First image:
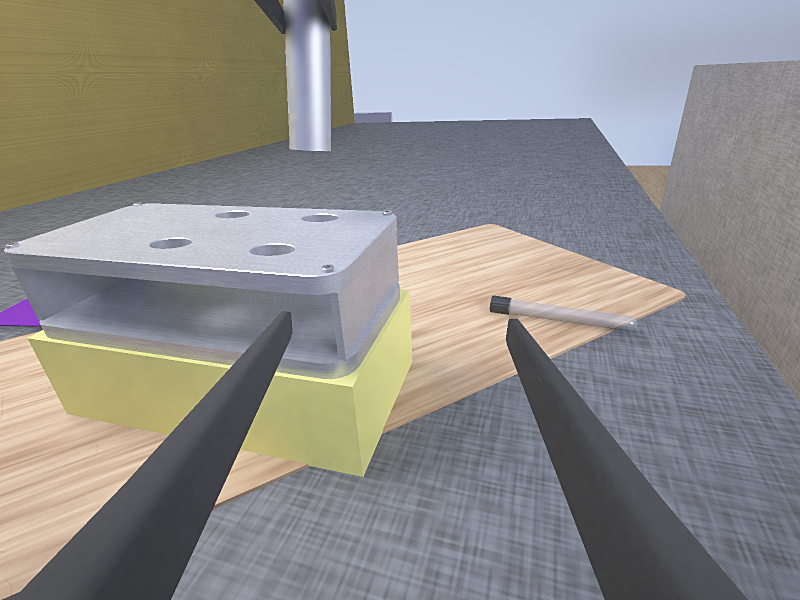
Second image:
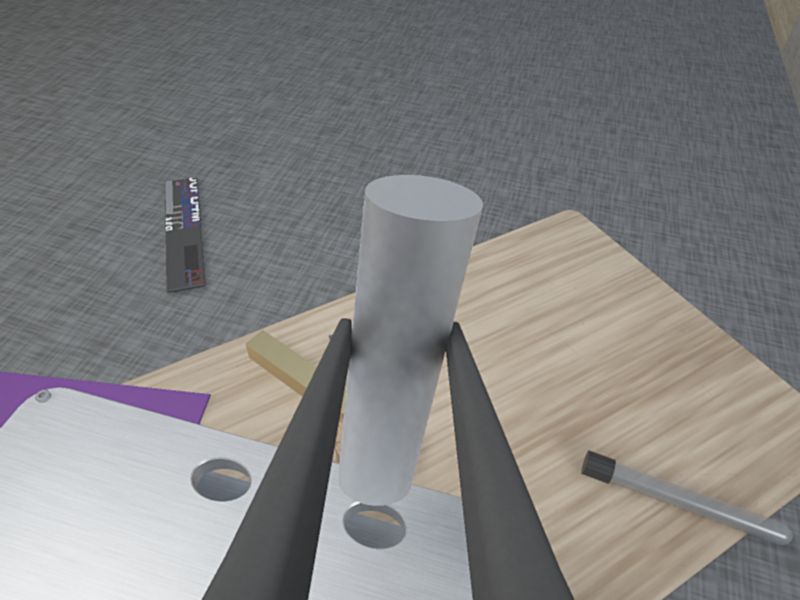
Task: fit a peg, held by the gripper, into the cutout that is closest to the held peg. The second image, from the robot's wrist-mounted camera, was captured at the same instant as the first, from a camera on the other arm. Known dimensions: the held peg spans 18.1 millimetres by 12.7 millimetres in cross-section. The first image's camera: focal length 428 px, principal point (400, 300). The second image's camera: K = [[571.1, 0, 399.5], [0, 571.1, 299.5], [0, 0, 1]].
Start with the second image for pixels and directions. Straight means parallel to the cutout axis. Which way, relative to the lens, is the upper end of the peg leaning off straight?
Away from the lens
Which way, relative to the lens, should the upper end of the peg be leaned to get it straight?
Toward the lens
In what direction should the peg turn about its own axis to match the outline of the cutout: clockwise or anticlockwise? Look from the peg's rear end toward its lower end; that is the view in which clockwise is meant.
Clockwise
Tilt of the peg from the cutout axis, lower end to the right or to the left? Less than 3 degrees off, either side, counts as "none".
Left
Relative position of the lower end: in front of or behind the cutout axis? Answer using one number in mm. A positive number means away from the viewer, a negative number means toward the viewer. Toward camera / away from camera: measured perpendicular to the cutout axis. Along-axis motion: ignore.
-1.5
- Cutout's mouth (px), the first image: (319, 217)
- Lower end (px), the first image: (310, 150)
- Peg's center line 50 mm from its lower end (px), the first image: (307, 17)
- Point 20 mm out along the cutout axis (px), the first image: (314, 174)
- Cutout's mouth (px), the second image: (374, 523)
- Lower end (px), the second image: (374, 481)
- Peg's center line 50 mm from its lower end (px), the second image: (399, 340)
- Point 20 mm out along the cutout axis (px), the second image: (374, 494)
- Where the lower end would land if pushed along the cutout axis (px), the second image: (375, 529)
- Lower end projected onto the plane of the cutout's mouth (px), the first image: (319, 218)
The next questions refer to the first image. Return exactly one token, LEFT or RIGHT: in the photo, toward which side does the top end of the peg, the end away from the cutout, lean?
RIGHT
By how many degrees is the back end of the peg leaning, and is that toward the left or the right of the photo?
6.5°, toward the right.
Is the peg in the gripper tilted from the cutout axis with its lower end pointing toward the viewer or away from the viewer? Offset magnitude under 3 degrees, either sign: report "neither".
Toward
